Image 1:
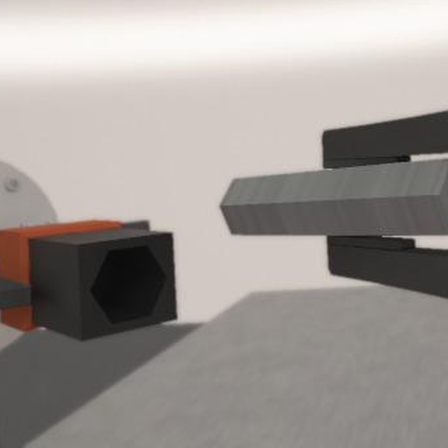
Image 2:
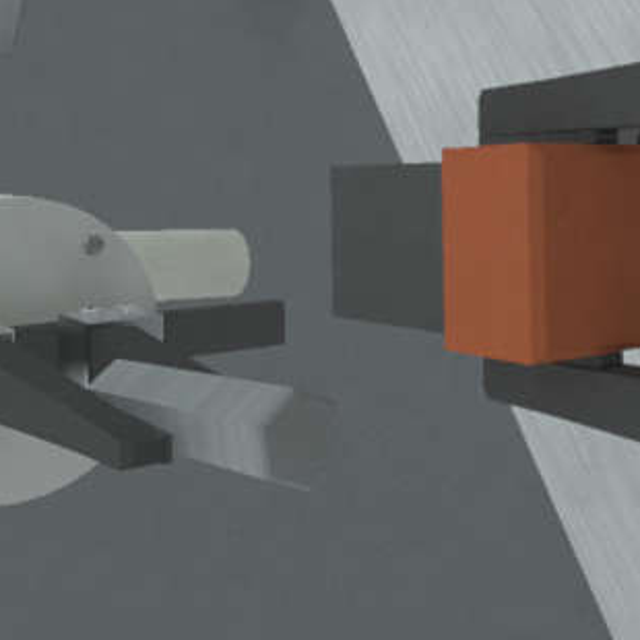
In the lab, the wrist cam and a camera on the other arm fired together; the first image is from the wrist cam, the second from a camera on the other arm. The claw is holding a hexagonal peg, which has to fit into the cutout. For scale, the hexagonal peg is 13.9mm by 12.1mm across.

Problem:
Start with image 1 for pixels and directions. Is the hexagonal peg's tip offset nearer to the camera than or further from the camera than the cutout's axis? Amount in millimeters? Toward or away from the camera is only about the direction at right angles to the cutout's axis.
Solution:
further, 23.2 mm
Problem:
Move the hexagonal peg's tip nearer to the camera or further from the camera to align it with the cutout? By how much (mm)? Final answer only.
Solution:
nearer, 23.2 mm
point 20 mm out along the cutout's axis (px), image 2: [310, 234]
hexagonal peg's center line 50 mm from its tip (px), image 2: [139, 402]
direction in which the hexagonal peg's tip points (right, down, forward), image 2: [0.64, -0.08, -0.77]
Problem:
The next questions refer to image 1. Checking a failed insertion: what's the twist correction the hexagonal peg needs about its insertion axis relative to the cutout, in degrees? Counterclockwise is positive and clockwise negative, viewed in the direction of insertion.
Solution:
8°
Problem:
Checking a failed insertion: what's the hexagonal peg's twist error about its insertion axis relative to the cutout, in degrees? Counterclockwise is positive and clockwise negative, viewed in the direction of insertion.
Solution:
-8°
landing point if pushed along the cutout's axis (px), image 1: [237, 207]
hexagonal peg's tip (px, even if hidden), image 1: [243, 207]
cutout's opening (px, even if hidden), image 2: [386, 238]
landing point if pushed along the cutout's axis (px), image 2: [311, 442]
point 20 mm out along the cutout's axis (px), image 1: [183, 294]
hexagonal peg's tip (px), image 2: [302, 440]
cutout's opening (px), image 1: [129, 283]
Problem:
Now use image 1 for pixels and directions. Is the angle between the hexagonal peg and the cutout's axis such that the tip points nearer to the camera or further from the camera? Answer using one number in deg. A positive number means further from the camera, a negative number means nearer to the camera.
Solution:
-2
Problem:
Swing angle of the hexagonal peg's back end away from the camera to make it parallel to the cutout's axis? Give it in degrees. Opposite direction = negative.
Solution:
-2
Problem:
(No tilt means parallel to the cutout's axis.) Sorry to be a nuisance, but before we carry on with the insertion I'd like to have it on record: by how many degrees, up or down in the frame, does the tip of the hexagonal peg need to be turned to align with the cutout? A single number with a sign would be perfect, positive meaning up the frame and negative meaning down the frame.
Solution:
+2°
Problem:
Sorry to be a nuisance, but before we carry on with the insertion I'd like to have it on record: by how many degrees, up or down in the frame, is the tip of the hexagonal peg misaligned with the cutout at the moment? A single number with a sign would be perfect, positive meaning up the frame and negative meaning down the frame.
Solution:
-2°
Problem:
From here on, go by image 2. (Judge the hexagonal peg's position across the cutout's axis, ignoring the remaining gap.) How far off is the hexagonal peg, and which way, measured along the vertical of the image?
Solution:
28.4 mm toward the bottom
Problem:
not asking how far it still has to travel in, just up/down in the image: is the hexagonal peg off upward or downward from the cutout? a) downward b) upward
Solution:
a
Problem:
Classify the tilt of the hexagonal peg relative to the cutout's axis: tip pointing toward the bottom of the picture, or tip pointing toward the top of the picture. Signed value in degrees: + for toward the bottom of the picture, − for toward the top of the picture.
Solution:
-3
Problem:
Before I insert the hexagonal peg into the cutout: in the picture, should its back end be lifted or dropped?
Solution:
Lifted
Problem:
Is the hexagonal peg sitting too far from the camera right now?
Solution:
No
